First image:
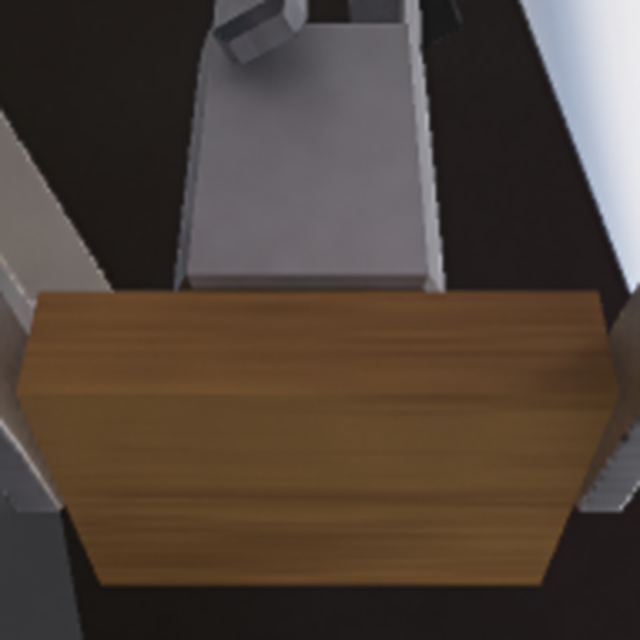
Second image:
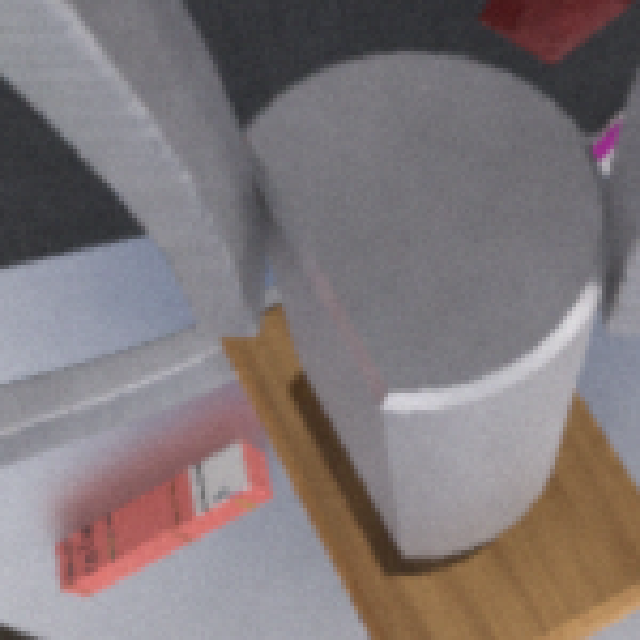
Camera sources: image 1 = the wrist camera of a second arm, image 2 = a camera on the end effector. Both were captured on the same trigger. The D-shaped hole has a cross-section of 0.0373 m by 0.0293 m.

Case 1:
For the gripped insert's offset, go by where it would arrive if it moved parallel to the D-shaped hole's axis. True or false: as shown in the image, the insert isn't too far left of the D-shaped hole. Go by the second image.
True
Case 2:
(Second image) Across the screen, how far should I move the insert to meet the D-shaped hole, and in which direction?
2.7 mm to the left
